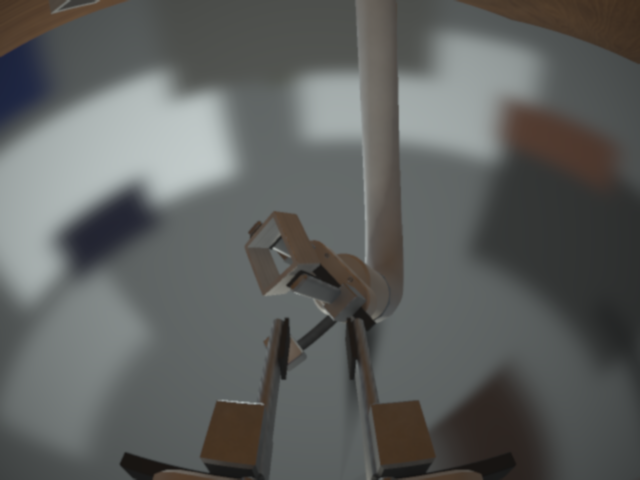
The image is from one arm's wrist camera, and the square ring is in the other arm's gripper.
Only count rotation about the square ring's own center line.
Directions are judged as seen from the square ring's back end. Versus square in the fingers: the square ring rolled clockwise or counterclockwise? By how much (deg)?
Counterclockwise, 18°
